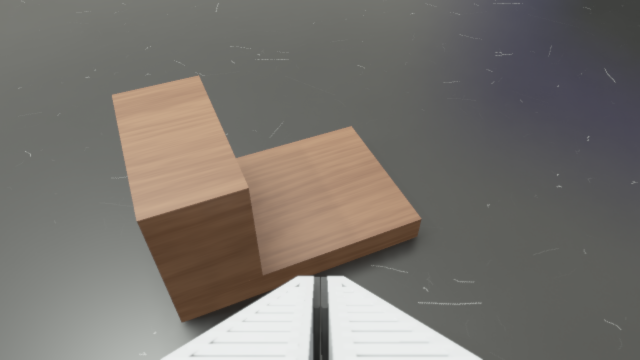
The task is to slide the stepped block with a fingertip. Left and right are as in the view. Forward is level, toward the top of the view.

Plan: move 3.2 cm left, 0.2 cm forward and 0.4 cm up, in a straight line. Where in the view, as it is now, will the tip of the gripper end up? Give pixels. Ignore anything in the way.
(195, 291)

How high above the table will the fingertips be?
3.9 cm

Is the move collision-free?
Yes

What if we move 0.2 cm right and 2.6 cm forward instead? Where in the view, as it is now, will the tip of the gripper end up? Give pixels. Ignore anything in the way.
(328, 229)

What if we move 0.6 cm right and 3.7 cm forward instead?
(338, 202)
